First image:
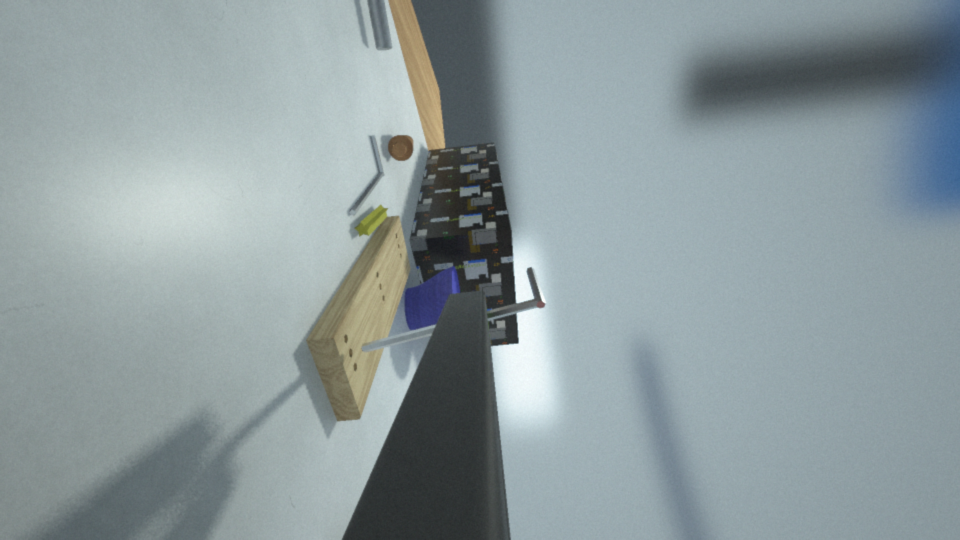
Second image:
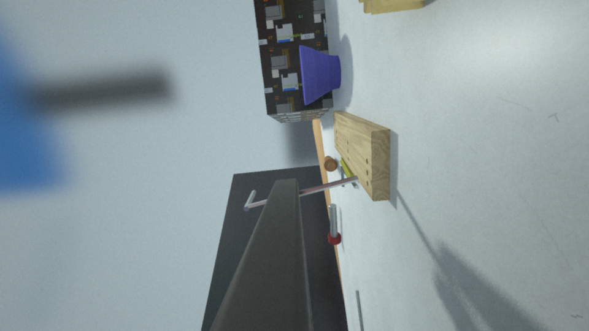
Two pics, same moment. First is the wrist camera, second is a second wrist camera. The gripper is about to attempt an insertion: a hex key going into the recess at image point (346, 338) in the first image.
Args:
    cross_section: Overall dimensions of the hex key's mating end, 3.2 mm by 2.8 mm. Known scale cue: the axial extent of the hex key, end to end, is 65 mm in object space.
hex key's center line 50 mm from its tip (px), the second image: [269, 201]
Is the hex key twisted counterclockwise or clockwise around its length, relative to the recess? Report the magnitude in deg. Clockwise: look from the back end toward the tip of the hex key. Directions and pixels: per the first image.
Unclear from this view: somewhere between 38° clockwise and 7° counterclockwise. I'd look again from closer, or from another side.
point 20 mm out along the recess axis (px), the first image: [402, 333]
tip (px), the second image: [357, 178]
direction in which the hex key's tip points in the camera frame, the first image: [-0.96, 0.27, 0.11]
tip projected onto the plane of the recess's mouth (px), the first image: [348, 349]
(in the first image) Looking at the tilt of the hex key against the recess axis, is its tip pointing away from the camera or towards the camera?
away
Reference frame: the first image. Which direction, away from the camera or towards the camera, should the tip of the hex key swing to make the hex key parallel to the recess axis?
towards
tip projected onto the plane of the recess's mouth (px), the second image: [367, 177]
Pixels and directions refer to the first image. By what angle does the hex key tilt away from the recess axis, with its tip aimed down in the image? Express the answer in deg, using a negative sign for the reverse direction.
+9
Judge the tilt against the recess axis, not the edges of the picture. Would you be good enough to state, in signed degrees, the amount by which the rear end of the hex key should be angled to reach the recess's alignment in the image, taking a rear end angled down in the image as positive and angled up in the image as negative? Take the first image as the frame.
+9°
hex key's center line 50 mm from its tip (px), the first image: [501, 312]
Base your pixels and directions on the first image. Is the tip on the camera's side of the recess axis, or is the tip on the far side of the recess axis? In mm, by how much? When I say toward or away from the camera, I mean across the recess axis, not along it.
far side, 1.7 mm
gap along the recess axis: 5.3 mm
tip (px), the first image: [363, 348]
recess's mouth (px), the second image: [367, 183]
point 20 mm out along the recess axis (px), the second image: [330, 187]
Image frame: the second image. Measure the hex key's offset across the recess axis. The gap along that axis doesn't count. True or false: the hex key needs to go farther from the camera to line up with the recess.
True
